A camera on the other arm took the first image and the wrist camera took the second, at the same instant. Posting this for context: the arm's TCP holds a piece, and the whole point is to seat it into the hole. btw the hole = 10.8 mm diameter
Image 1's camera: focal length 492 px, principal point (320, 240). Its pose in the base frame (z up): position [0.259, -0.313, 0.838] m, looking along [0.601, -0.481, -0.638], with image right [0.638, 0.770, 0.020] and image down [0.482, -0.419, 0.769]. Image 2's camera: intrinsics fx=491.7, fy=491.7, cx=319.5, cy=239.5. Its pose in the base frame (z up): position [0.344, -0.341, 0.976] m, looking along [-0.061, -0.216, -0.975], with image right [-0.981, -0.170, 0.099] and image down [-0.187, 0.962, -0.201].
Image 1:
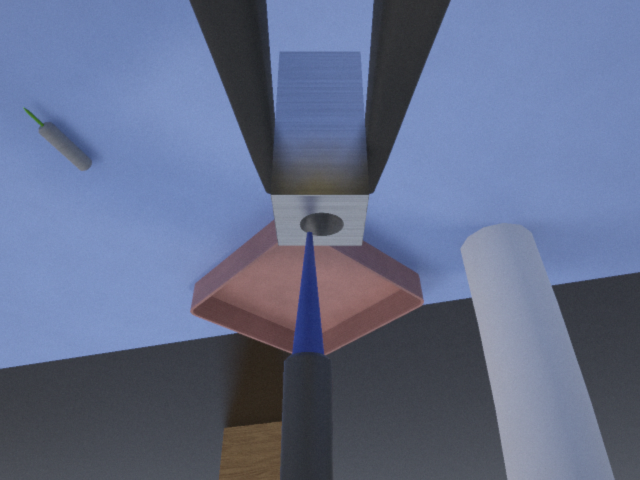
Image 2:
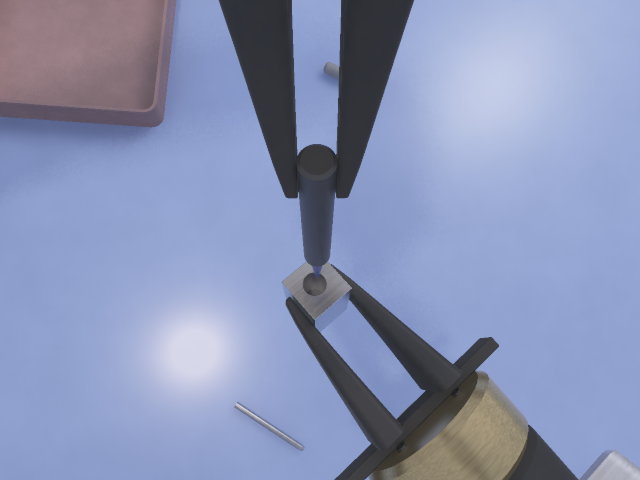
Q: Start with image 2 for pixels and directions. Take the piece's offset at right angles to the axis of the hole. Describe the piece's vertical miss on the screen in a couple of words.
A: Too far up

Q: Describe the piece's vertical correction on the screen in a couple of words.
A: Move it down
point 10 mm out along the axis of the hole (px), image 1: (321, 261)
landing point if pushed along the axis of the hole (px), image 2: (317, 276)
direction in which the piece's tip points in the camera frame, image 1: [0.00, -0.86, 0.50]
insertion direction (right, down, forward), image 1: [0.00, -0.86, 0.50]
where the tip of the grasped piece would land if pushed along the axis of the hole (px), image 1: (309, 228)
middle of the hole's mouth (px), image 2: (314, 284)
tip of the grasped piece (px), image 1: (309, 233)
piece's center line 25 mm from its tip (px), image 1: (308, 331)
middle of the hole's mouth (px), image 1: (321, 224)
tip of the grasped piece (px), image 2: (317, 276)
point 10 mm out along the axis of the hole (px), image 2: (314, 278)
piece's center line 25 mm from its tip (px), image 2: (317, 259)
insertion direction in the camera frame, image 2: [0.00, 0.34, 0.94]

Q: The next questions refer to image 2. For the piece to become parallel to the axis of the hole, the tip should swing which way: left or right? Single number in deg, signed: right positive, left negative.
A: 0

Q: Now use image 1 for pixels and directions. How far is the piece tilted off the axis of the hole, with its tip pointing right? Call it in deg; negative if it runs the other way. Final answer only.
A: 0

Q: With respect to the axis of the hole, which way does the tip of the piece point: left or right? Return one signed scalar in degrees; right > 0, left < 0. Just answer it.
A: 0
